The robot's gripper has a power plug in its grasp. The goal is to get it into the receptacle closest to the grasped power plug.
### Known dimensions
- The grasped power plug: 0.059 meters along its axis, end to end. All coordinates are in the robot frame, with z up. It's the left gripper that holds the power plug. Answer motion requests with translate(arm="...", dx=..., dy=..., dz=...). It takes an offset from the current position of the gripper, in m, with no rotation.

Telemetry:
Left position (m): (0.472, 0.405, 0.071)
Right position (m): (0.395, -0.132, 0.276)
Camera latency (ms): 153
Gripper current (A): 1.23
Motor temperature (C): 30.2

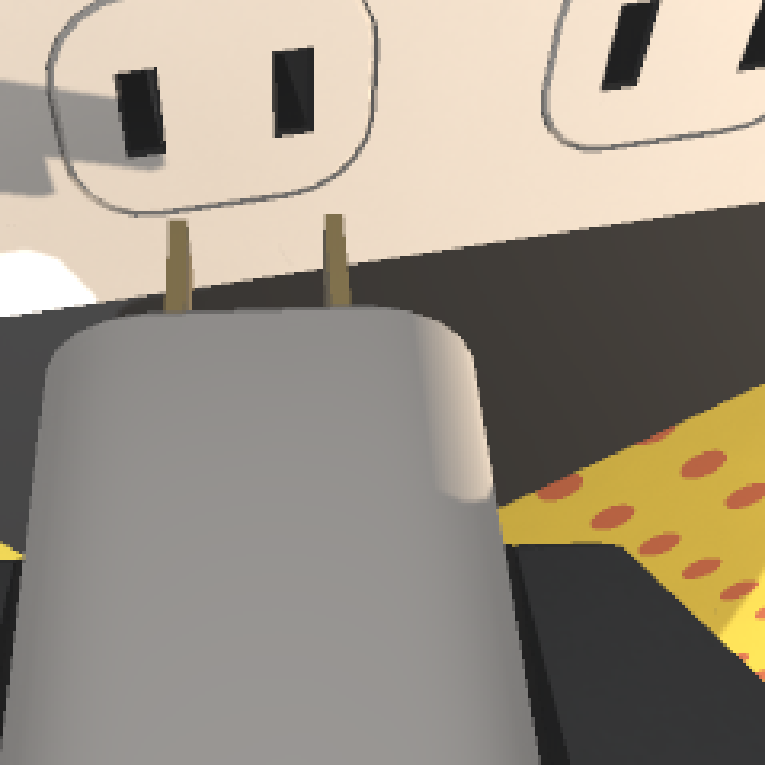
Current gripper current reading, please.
1.23 A
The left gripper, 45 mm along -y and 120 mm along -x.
translate(arm="left", dx=-0.120, dy=-0.045, dz=0.000)
